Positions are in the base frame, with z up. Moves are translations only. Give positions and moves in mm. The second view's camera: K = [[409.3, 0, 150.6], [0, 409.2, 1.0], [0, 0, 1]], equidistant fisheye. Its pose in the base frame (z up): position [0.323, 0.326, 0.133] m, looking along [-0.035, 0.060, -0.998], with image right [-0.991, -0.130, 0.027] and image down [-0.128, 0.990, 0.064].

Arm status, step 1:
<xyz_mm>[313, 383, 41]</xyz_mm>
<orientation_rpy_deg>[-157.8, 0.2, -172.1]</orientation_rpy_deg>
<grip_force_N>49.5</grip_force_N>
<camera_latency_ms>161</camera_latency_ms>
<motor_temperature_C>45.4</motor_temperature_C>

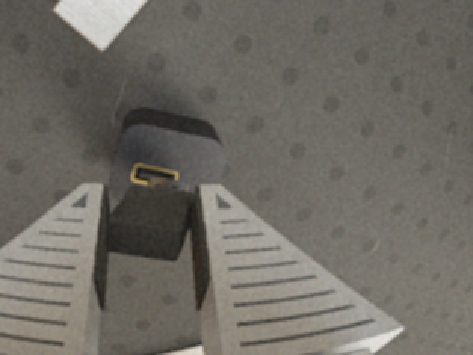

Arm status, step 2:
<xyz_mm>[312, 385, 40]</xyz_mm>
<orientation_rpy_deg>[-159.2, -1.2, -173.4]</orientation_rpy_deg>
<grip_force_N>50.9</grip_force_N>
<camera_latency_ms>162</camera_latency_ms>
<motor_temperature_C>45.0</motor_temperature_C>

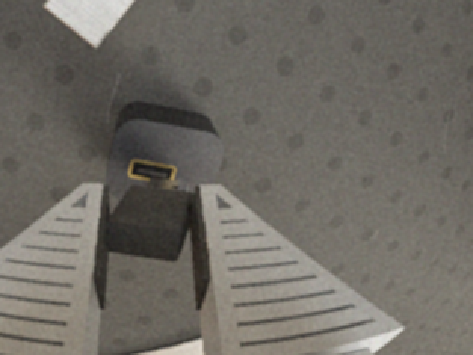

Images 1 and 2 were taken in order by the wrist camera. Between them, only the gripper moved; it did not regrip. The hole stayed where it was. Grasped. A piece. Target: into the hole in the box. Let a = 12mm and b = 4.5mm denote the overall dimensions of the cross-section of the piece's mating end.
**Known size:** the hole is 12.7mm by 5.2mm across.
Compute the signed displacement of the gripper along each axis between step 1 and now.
[-1, 2, -1]
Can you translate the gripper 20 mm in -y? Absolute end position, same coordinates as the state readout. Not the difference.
[312, 365, 40]
